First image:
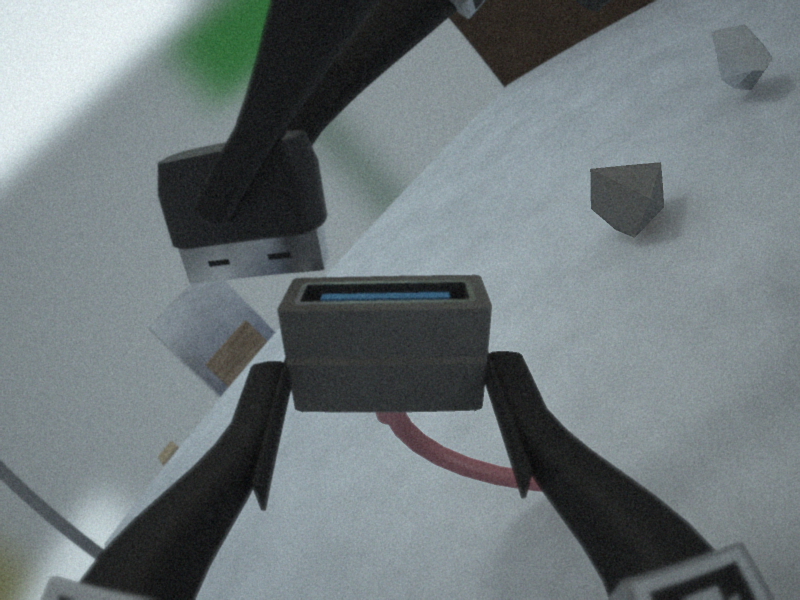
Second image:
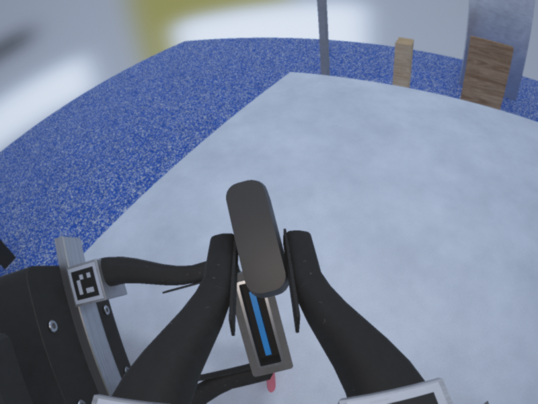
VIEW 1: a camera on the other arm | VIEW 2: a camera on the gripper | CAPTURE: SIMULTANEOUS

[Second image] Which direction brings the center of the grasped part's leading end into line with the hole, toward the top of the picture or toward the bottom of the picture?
Down
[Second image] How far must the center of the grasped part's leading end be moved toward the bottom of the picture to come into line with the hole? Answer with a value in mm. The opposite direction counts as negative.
+28
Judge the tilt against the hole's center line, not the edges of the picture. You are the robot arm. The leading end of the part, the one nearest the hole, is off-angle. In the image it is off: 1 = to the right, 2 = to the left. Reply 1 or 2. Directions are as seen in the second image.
1
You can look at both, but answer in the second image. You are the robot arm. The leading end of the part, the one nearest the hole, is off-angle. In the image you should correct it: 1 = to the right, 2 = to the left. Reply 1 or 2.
2
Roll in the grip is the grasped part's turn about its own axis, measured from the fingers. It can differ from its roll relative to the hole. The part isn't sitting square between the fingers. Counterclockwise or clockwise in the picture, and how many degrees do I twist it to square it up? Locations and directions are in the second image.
Clockwise, 11°
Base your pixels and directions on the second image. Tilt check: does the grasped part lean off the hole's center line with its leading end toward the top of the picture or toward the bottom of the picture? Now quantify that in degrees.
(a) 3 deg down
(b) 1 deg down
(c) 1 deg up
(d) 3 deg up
a
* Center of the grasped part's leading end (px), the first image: (257, 270)
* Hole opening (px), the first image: (384, 291)
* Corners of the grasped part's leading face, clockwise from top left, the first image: (201, 269), (329, 255), (324, 270), (189, 284)
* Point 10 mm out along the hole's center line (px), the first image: (382, 240)
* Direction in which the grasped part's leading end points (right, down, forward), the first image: [0.10, 0.85, 0.51]
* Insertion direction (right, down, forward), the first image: [0.02, 0.90, 0.44]
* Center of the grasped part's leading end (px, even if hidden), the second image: (265, 244)
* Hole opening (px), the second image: (260, 324)
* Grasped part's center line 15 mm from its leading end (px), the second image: (259, 239)
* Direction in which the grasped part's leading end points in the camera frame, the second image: [0.08, 0.22, 0.97]
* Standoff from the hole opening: 2 mm
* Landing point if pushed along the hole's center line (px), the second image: (265, 244)
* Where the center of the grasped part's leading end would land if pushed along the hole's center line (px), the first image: (258, 276)
